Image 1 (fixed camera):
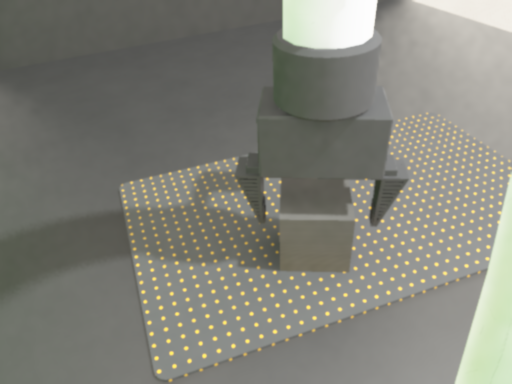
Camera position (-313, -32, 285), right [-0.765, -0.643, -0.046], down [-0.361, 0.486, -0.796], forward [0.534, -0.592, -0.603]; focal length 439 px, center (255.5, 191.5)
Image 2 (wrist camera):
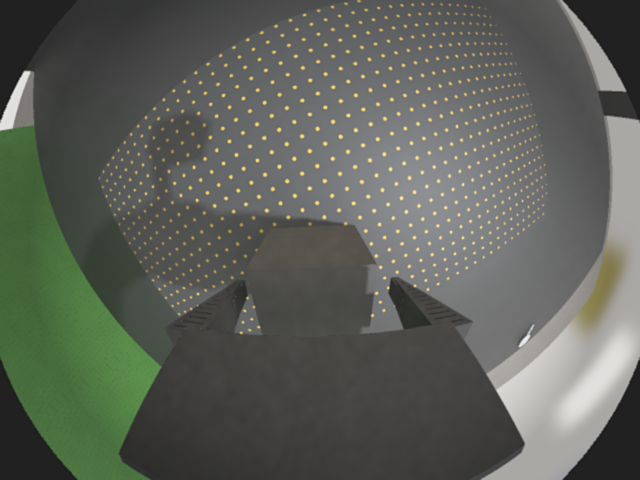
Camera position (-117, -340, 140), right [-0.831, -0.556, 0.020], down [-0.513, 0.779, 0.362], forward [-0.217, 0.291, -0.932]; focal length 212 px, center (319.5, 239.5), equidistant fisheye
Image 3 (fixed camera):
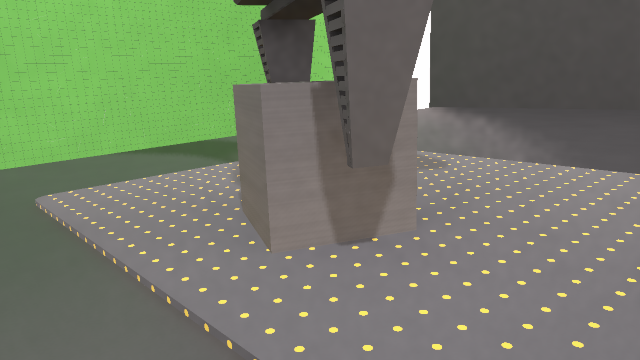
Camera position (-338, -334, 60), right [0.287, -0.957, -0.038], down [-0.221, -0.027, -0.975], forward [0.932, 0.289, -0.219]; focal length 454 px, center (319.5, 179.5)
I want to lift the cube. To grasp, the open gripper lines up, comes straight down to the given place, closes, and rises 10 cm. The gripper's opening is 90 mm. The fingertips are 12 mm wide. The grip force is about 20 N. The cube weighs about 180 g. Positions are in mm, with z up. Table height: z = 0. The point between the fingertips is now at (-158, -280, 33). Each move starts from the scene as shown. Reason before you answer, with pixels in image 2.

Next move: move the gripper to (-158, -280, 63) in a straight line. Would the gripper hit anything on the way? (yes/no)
Path of the gripper's tip: (317, 288) to (318, 322)
Height above the table: 33 mm to 63 mm
Nothing is in the way.
Answer: no

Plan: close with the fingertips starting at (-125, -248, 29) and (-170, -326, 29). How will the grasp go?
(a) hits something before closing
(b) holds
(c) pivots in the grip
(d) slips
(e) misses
Open fingertips: (248, 294) and (378, 237)
Their height above the table: 29 mm
Way in: clear.
The fingers overlap it by 30 mm from their tips.
Width at the pads: 67 mm
Once gripped, the pads press on it about 10° from head-on.
Weight: about 180 g
Center of mass: (314, 286), 15 mm horizontally from the middle of where it's gripped
The pads can hold that.
Answer: b

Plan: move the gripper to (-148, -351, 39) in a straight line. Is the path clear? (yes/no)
Path of the gripper's tip: (317, 288) to (381, 180)
Height above the table: 33 mm to 39 mm
After 29 mm, a finger hits the cube at (258, 249).
Answer: no
